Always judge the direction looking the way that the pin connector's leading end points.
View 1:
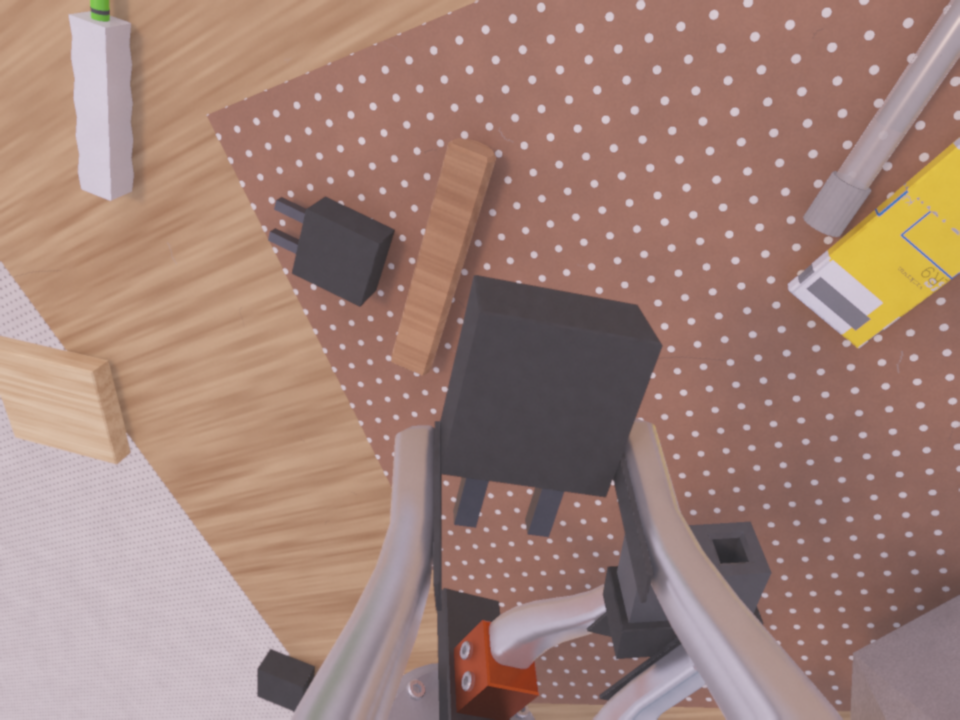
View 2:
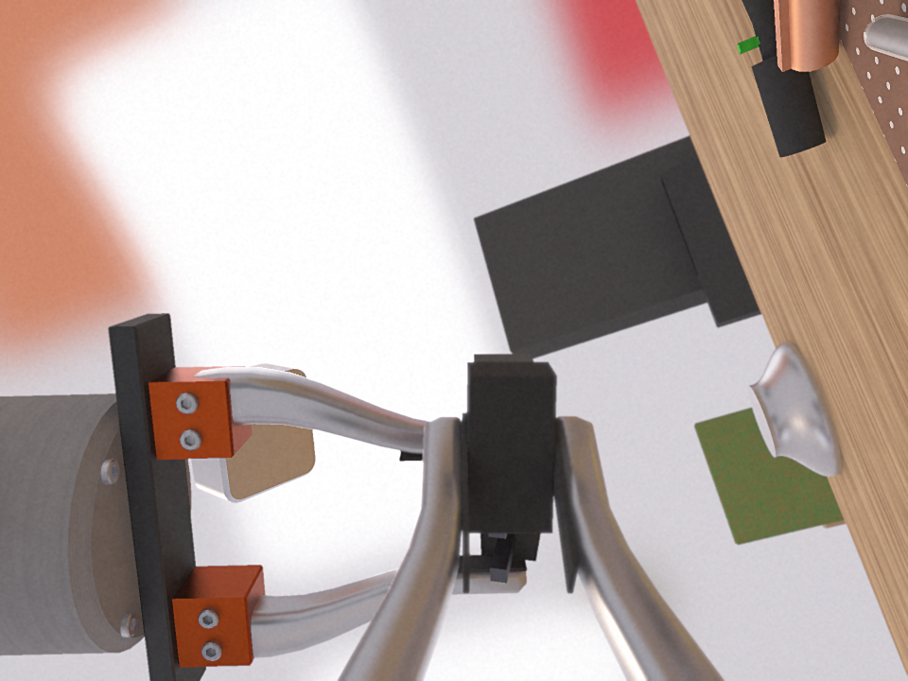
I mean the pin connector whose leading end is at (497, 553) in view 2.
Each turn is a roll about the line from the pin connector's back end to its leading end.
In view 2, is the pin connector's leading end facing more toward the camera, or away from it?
Toward
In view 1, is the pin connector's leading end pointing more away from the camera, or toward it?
Away
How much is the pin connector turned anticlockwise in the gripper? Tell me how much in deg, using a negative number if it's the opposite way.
+2
